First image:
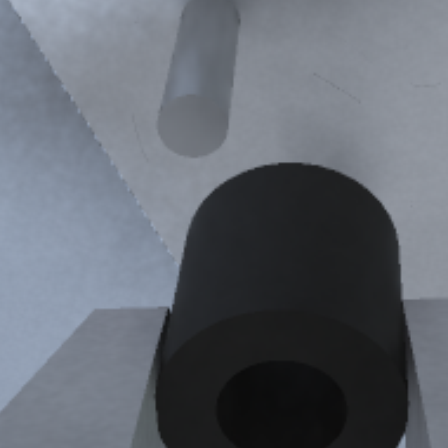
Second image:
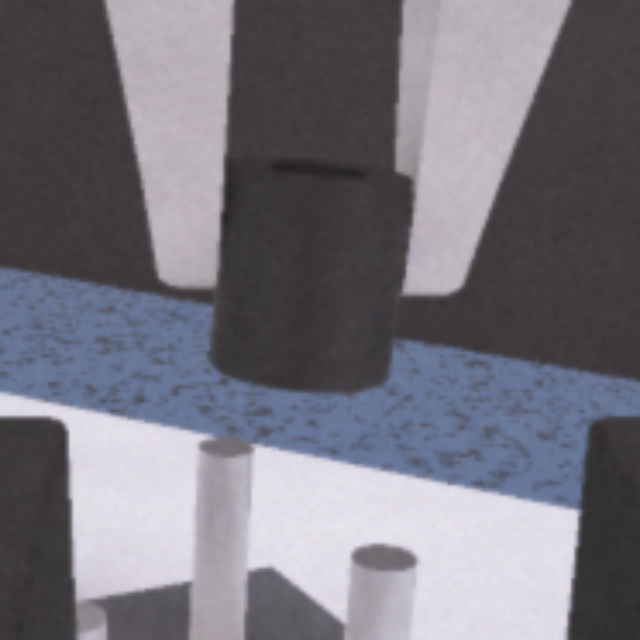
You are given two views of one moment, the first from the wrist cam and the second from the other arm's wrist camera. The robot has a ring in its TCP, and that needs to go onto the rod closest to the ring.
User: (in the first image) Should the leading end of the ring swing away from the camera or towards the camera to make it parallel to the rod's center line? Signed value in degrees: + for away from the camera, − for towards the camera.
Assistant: 3

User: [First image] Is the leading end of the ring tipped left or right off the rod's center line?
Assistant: Right

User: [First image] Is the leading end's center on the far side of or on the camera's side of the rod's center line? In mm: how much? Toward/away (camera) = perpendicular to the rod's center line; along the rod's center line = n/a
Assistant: Far side, 1.4 mm

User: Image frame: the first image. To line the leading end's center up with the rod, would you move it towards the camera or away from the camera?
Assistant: Towards
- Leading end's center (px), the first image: x=293, y=251
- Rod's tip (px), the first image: x=192, y=126
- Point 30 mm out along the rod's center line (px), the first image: x=160, y=316
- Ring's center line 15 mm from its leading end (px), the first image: x=284, y=375
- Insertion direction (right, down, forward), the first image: [-0.08, -0.43, 0.90]
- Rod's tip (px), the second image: x=384, y=557
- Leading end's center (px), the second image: x=298, y=369
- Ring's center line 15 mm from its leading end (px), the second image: x=314, y=211
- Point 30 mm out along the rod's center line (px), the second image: x=411, y=254
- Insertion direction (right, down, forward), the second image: [-0.04, 0.94, 0.33]
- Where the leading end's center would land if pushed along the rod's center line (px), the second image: x=287, y=544
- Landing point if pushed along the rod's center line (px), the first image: x=293, y=148
